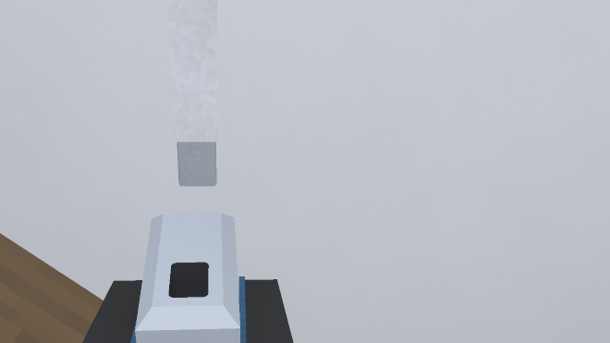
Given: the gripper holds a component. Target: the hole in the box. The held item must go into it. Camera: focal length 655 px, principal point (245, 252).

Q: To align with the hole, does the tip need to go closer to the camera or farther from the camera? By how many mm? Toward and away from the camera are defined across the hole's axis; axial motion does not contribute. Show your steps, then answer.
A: Tip at (198, 173), hole at (189, 279)
Gap along the axis ≈ 19.2 mm
Pushed straight in, it lands at (202, 292)
Its miss has a component of 14.1 px closer to the camera
Scale that way ≈ 4.07 px/mm
Offset = 14.1 / 4.07 = 3.5 mm
So: farther, 3.5 mm

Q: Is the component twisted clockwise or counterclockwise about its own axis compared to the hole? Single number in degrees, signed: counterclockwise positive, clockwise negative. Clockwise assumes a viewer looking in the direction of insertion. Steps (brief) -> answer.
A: Across its tip, its midline runs from (179, 173) to (216, 173)
Matched to the hole, that would run from (179, 173) to (216, 173)
So it's rolled about 0°
So: 0

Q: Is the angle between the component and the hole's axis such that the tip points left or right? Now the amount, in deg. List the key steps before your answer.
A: Tip at (198, 173)
10 mm back along its center line: (196, 97)
If it were straight, that would be at (195, 98)
The difference has a component of 1.0 px right
At about 8.36 px/mm, that's 1.0 / 8.36 = 0.1 mm
Its tail end leans asin(0.1 / 10) = 1° that way, so its tip points left
So: left, 1°

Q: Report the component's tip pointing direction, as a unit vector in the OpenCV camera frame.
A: [-0.02, 0.84, 0.54]
